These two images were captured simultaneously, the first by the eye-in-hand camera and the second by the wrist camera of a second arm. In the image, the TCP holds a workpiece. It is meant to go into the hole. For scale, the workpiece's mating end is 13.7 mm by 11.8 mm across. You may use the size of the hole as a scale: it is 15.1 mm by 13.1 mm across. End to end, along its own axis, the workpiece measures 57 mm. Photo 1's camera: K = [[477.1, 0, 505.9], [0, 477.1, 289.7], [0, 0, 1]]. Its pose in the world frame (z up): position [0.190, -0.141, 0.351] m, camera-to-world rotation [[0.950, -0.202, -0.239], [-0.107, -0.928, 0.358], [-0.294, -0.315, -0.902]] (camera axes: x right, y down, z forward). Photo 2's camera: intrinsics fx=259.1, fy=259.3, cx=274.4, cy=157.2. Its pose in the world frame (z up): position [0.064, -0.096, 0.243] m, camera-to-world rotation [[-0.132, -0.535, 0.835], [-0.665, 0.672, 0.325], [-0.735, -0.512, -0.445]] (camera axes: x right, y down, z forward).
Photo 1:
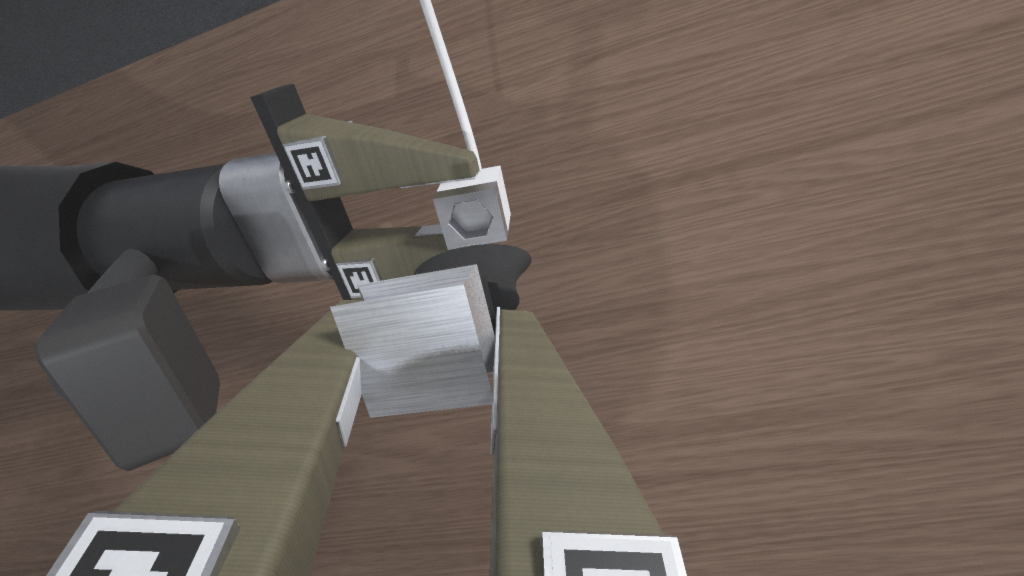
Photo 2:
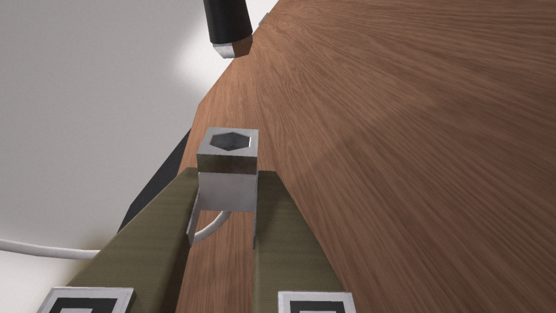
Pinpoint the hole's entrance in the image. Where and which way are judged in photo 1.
(470, 220)

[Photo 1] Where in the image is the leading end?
(475, 262)

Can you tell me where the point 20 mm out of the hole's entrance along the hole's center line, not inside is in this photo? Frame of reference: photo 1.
(462, 247)

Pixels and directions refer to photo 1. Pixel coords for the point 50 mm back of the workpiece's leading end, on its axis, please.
(424, 339)

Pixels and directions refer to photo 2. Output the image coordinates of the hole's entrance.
(230, 140)

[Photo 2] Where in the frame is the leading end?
(236, 55)

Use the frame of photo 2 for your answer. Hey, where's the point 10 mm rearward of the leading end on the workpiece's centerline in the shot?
(229, 19)

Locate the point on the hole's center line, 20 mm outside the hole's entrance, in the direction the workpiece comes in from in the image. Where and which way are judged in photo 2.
(230, 83)

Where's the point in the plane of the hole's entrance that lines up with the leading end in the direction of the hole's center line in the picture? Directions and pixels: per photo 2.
(236, 135)

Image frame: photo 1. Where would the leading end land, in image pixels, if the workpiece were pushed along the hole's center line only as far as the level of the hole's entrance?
(484, 222)

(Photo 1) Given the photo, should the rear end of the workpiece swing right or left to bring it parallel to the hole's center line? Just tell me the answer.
right

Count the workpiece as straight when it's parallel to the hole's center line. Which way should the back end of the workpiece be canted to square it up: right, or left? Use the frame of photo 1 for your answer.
It should be canted right.

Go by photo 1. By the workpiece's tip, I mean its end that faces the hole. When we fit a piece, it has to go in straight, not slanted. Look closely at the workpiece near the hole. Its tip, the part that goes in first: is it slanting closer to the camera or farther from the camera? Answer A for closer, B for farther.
B

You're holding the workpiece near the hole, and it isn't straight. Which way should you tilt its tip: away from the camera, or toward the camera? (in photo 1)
toward

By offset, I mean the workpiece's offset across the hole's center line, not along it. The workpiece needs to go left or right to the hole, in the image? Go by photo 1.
Left

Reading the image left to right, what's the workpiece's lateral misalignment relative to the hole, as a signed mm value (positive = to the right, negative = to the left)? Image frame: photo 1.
+5 mm

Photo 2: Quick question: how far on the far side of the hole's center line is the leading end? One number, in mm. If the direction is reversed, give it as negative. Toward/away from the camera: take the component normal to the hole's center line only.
+4
